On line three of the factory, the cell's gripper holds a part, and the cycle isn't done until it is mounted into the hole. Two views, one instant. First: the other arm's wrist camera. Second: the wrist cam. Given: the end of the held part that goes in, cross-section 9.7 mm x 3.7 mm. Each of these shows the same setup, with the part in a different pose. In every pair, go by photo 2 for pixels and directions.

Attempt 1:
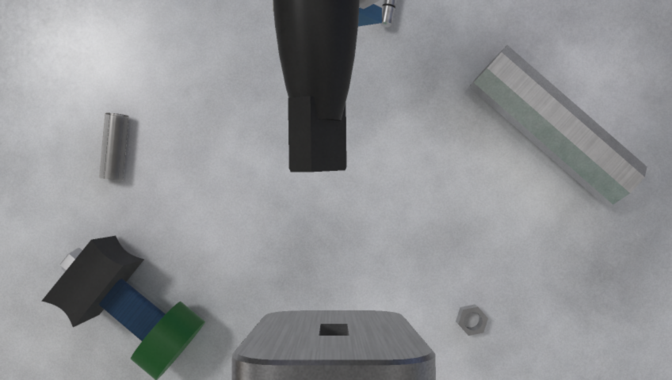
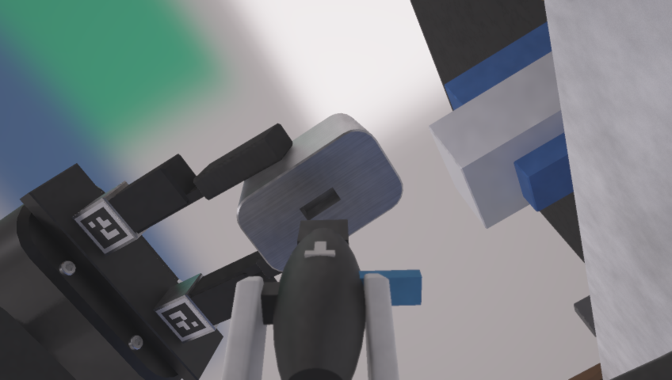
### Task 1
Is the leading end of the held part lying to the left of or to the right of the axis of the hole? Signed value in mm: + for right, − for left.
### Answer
-0.5
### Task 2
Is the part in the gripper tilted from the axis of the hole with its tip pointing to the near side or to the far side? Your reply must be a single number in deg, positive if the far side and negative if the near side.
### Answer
-1.9
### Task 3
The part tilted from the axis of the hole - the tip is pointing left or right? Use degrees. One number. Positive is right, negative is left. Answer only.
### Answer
7.3

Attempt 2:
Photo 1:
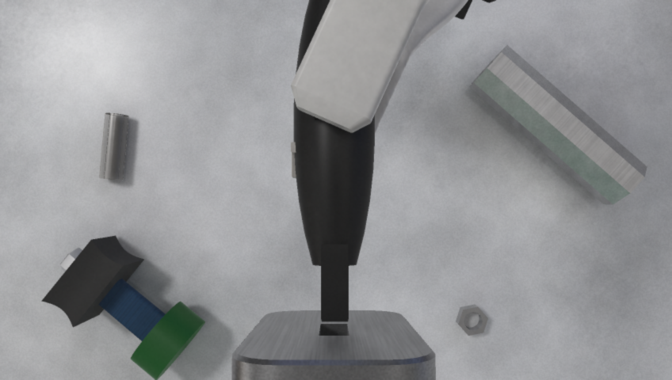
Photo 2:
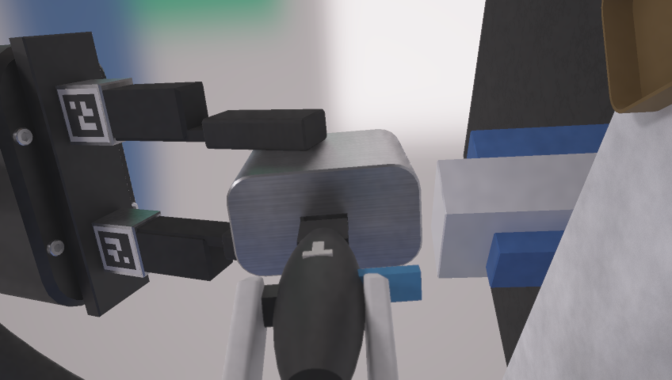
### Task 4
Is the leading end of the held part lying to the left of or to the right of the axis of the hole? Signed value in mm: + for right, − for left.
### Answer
0.1
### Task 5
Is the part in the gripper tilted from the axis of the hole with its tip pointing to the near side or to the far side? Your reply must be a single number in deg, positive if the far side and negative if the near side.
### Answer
-0.1
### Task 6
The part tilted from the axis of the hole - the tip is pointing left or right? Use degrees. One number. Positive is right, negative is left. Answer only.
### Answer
0.0

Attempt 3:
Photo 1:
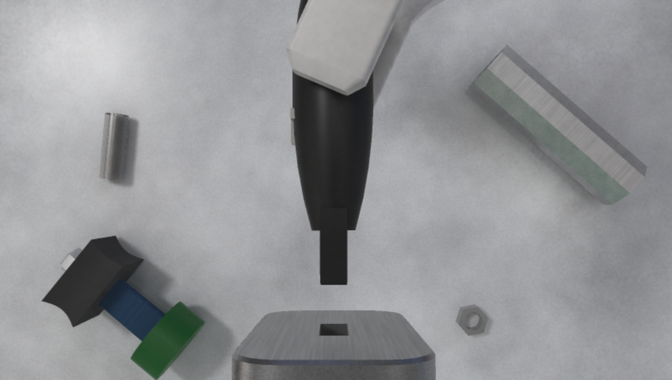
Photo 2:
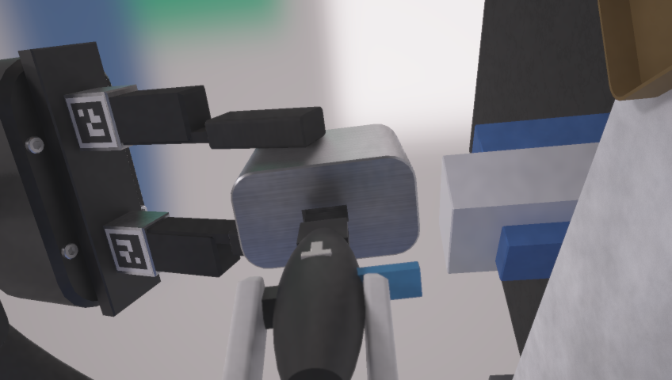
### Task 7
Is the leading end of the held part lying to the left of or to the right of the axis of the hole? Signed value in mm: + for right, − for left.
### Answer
0.0
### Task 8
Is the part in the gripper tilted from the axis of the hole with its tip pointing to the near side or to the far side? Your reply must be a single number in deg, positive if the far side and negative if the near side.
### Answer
0.0
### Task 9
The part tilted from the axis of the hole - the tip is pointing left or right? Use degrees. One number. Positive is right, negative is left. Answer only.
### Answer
0.1

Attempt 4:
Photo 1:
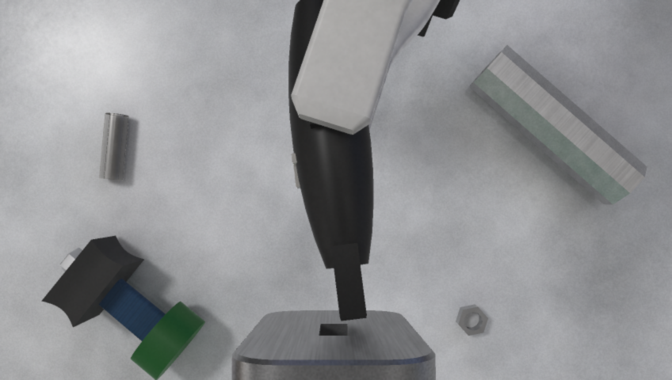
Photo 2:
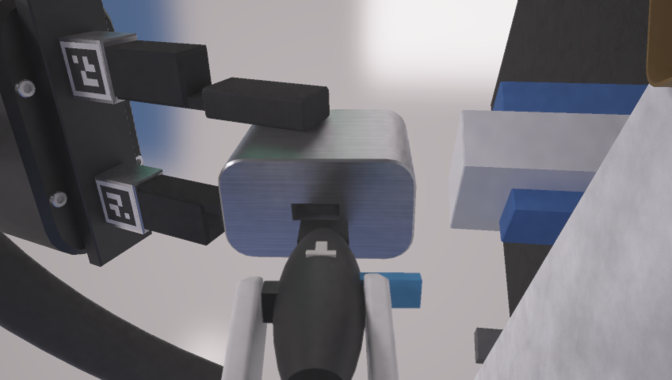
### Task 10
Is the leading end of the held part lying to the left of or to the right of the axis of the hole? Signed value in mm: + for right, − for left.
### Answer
2.4
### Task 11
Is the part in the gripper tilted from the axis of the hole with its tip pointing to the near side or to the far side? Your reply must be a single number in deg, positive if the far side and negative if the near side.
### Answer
7.5
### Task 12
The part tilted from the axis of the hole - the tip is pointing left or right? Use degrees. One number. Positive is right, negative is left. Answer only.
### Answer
-2.5
